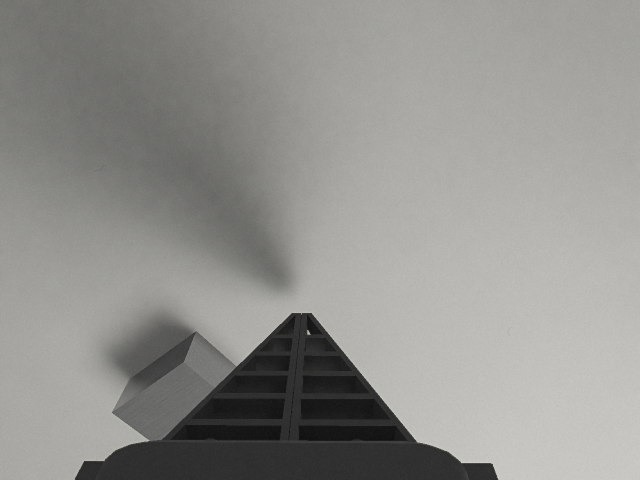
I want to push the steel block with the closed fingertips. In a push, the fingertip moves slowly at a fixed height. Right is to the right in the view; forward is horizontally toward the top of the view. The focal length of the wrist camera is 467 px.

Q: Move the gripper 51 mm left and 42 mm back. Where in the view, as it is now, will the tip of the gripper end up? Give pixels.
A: (188, 396)

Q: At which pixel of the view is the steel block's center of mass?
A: (184, 395)

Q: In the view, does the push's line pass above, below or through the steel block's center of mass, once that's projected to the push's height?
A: Through it

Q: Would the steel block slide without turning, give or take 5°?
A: Yes

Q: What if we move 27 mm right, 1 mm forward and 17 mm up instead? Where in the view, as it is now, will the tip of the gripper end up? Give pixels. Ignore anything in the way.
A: (371, 344)

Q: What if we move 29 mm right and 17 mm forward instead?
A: (375, 283)

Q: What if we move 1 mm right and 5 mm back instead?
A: (304, 331)

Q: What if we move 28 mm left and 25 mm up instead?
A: (219, 361)

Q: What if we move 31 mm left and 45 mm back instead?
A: (235, 401)

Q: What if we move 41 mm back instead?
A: (303, 395)

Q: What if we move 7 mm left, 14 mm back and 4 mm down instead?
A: (287, 341)
